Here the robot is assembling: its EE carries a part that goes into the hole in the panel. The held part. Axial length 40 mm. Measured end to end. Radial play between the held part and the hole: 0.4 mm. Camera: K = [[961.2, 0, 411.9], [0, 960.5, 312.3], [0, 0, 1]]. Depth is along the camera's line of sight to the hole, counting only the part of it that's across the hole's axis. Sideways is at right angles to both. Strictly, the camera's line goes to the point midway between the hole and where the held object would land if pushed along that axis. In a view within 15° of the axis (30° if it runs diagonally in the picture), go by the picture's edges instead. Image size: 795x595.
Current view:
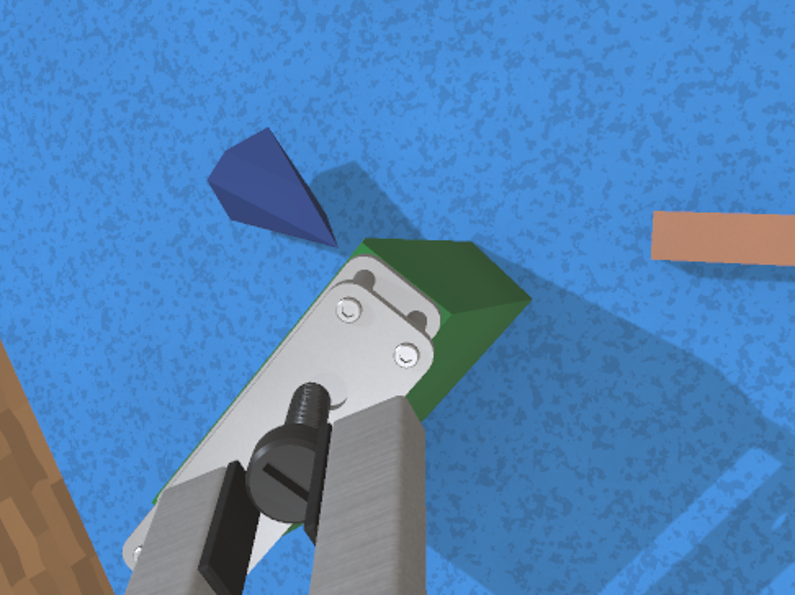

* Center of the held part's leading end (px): (311, 399)
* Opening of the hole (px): (327, 391)
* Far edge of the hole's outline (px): (319, 408)
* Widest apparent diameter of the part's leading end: 38 px
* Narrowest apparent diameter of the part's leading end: 35 px
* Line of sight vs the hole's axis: 24°
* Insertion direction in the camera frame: [0.09, -0.30, 0.95]
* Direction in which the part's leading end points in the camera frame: [-0.02, -0.26, 0.97]
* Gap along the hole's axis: 9 mm

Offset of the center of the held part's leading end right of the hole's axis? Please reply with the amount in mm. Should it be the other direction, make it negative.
-2

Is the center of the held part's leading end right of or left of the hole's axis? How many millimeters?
Left, 2 mm

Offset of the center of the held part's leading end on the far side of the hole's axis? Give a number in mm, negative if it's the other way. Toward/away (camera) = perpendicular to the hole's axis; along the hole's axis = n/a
-1

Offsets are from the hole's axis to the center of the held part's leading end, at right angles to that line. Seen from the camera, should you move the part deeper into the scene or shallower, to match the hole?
Deeper

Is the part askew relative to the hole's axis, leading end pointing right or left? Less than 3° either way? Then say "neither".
Left

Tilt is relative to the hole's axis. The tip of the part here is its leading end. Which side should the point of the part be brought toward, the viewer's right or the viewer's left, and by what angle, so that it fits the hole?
The viewer's right, 5°

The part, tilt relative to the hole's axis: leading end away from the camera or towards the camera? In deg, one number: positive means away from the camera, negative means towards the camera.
5

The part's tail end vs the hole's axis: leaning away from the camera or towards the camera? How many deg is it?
Towards, 5°
